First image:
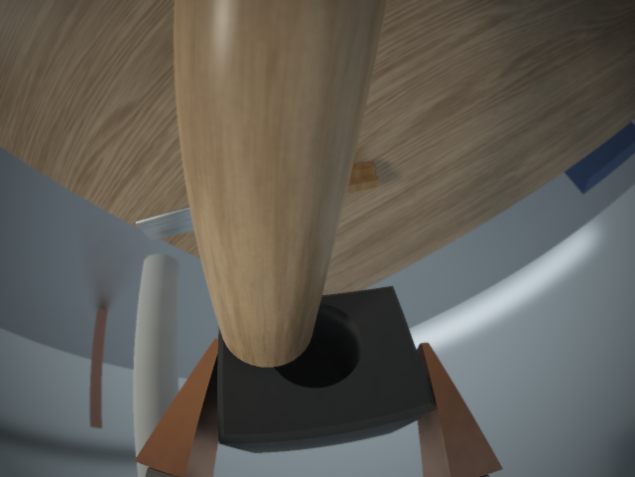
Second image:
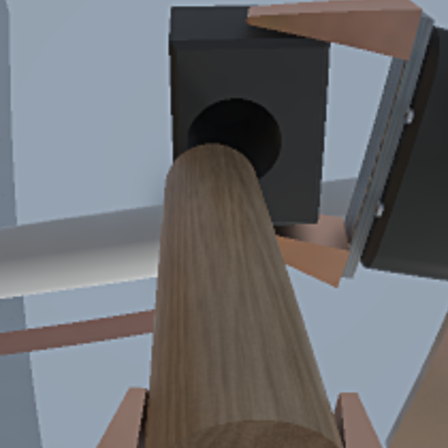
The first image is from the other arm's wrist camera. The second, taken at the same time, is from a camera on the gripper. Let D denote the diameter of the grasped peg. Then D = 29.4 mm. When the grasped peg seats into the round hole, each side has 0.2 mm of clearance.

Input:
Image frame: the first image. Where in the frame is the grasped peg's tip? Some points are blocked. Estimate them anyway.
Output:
(266, 324)
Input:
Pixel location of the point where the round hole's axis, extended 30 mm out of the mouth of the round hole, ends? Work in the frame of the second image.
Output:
(244, 188)
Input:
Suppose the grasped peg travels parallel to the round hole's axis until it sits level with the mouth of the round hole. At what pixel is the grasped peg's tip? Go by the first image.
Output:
(267, 327)
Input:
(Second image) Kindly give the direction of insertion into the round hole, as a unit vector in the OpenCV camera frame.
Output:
[-0.05, -0.43, 0.90]
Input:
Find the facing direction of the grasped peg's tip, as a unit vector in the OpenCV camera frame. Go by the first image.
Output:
[-0.13, 0.73, 0.67]
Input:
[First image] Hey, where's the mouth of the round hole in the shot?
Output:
(314, 342)
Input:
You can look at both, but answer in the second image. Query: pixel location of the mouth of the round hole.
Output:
(234, 143)
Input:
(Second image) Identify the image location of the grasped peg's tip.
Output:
(211, 188)
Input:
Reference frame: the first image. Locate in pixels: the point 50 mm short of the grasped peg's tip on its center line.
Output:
(266, 189)
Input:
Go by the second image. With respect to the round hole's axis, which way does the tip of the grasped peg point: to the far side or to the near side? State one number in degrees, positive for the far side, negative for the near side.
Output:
6.6
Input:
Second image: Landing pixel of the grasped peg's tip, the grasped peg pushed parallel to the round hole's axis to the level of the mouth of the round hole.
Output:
(211, 185)
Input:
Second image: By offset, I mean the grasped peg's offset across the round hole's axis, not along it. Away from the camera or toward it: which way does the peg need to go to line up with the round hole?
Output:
toward
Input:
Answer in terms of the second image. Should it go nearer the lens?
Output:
Yes
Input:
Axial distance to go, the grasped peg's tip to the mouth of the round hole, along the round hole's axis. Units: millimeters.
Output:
1.8 mm
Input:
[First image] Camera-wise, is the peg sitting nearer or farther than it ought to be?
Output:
farther
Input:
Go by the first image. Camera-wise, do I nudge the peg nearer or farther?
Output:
nearer
